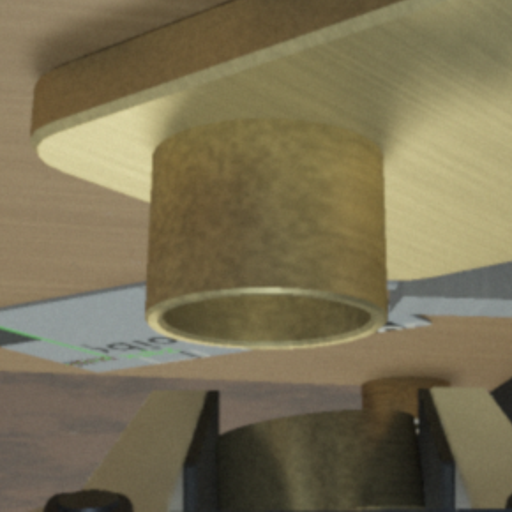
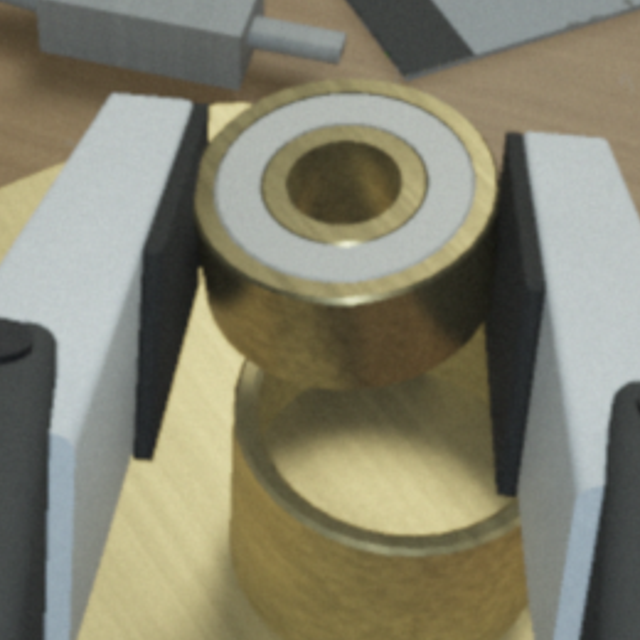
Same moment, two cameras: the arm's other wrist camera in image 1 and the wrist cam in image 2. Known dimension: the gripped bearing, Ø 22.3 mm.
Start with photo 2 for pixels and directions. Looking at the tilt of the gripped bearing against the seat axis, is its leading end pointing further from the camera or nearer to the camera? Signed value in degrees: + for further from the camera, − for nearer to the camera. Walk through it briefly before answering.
If it were straight, the gripped bearing would be seen about 41° from end-on
It's seen about 41° from end-on
Its back end leans 41 - 41 = 0°
=> 0
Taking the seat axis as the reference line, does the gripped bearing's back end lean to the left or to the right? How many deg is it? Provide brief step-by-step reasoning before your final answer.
Leading end at (350, 272)
10 mm back along its center line: (344, 182)
If it were straight, that would be at (359, 181)
The difference has a component of 14.6 px to the left
At about 13.91 px/mm, that's 14.6 / 13.91 = 1.0 mm
Its back end leans asin(1.0 / 10) = 6° that way, so its leading end points to the right
=> left, 6 deg
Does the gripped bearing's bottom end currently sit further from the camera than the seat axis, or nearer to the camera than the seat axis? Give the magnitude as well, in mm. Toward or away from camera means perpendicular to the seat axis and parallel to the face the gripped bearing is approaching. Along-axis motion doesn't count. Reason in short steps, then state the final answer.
Photo 2: leading end at (350, 272), seat at (403, 406)
Photo 1: leading end at (314, 431), seat at (266, 323)
Let g be the gap along the axis, d the offset away from photo 2's camera, and s the offset to the right in photo 2
s ≈ -5.3 mm
In photo 2 it looks 9.4 mm out along the axis: 0.6 g + 0.8 d + 0.02 s = 9.4
In photo 1 it looks 11.6 mm out along the axis: 0.97 g + 0.23 d = 11.6
Solving: g = 11.1 mm, d = 3.5 mm
=> further, 3.5 mm
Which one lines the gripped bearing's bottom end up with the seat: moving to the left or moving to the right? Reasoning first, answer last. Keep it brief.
Leading end at (350, 272), seat at (403, 406)
Gap along the axis ≈ 11.1 mm
Pushed straight in, it lands at (341, 363)
Its miss has a component of 66.7 px to the left
Scale that way ≈ 12.55 px/mm
Offset = 66.7 / 12.55 = 5.3 mm
=> right
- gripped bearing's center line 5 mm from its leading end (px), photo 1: (319, 477)
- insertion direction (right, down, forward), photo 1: [-0.01, -0.92, 0.40]
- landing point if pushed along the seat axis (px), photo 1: (313, 330)
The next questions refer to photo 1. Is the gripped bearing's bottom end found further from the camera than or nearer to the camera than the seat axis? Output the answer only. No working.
further
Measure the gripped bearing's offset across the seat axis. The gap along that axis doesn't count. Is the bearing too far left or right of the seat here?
right
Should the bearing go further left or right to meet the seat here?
left
